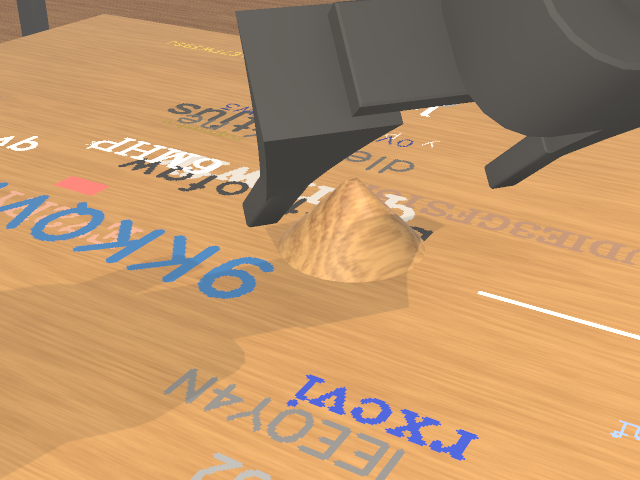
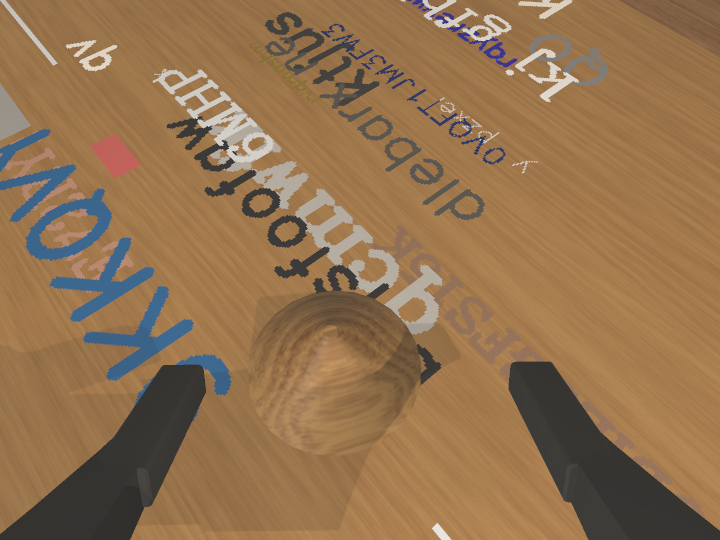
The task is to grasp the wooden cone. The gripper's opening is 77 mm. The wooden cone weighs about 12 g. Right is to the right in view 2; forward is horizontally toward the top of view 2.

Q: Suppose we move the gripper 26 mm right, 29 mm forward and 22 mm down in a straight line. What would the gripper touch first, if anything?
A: The wooden cone
